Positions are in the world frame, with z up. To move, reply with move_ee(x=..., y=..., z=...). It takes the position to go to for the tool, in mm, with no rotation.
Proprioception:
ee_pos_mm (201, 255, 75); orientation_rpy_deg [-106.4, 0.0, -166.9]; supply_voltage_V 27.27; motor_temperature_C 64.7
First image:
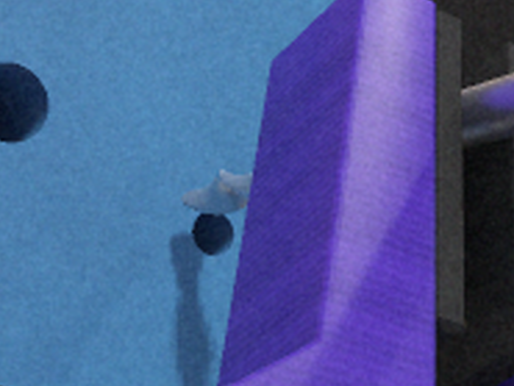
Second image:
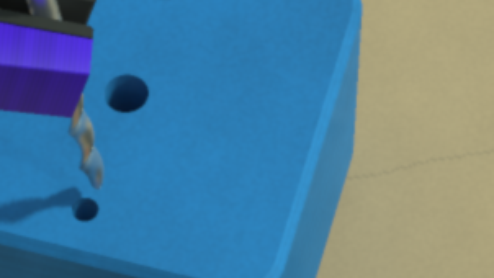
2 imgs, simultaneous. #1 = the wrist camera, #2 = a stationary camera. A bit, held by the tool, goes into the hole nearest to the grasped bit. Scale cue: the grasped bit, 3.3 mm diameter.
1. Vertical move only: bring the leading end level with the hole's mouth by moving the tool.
move_ee(x=201, y=255, z=72)
